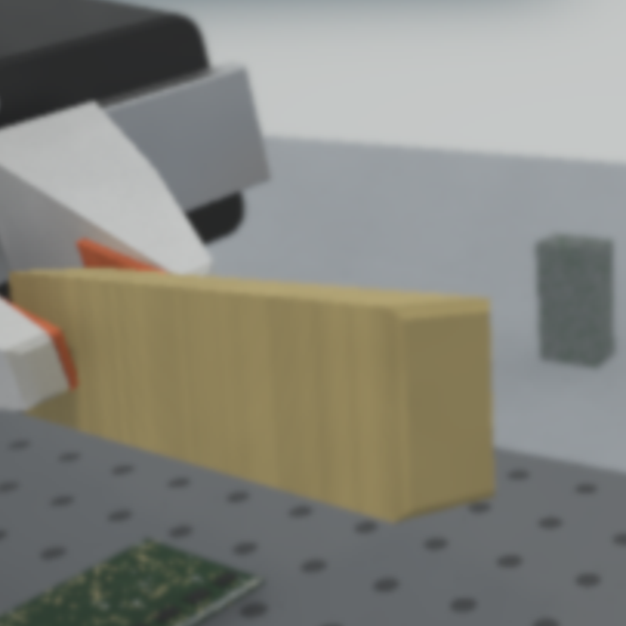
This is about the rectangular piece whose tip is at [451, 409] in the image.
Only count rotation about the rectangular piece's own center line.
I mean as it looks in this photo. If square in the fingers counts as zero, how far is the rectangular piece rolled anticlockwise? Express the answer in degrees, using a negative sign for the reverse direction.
-18.9

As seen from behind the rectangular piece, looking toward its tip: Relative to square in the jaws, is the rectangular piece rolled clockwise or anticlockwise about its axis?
Anticlockwise
